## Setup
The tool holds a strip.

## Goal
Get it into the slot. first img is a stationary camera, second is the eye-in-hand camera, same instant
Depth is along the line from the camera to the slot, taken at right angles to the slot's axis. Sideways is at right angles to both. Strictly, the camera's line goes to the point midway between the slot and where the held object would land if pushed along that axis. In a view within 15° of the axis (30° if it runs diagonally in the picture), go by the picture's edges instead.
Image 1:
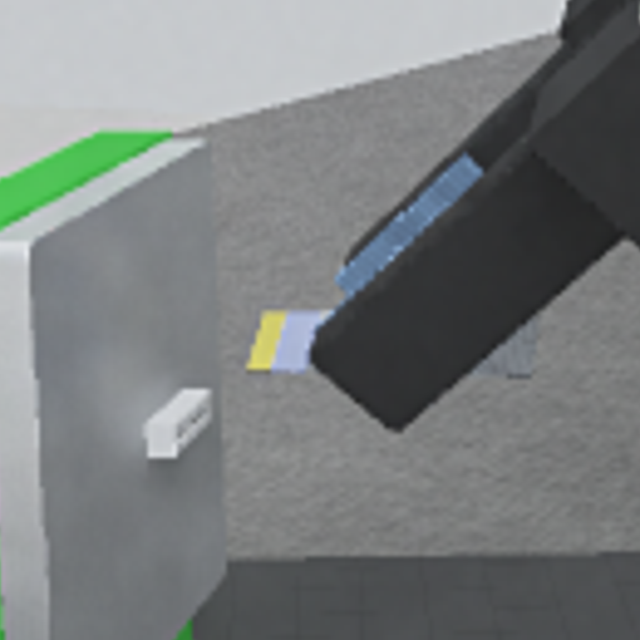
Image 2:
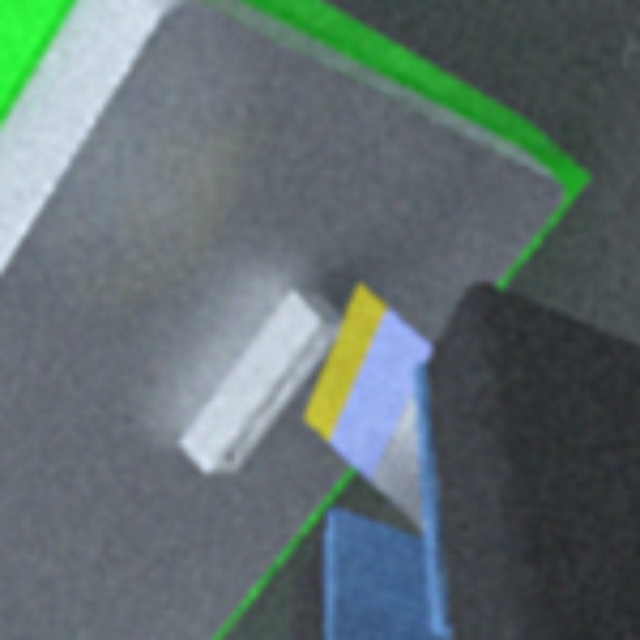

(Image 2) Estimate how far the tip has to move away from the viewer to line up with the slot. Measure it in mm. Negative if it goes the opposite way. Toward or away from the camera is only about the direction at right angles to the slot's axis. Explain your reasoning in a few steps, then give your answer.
Image 2: tip at (332, 353), slot at (276, 399)
Image 1: tip at (256, 341), slot at (194, 423)
Let g be the gap along the axis, d the offset away from image 2's camera, and s the offset to the right in image 2
s ≈ 7.5 mm
In image 2 it looks 0.4 mm out along the axis: 0.9 g + 0.44 d - 0.01 s = 0.4
In image 1 it looks -14.7 mm across the axis (down is positive): 1.0 d + 0.06 s = -14.7
Solving: g = 7.9 mm, d = -15.2 mm
So: 15.2

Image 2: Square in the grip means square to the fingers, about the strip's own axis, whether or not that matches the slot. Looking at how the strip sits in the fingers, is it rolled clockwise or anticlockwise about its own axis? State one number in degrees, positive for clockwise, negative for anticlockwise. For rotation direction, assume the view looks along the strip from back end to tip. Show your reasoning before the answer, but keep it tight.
Across its tip, its midline runs from (306, 415) to (359, 285)
Square in the fingers, that would run from (300, 417) to (366, 284)
So it's rolled about 6° anticlockwise
So: -6

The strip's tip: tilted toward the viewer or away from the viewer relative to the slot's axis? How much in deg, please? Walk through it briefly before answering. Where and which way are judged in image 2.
If it were straight, the strip would be seen about 64° from end-on
It's seen about 63° from end-on
Its back end leans 64 - 63 = 1° toward the viewer, so its tip points away from the viewer
So: 1 degree away

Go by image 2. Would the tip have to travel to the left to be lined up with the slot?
yes

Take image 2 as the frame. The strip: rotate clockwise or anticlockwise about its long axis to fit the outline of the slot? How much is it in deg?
22 degrees clockwise

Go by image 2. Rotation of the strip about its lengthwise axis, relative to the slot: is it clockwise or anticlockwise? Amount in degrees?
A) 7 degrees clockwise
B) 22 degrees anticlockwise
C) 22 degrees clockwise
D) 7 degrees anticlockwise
B
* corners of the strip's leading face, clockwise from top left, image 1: (264, 312), (264, 315), (247, 370), (247, 368)
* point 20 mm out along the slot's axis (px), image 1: (308, 428)
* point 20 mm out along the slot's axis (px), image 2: (392, 524)
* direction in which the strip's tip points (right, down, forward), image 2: [-0.66, -0.65, 0.38]
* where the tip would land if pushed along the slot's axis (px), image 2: (282, 301)
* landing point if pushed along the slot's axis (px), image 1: (211, 339)

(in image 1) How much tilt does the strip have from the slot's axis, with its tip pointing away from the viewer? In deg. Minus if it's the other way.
-3
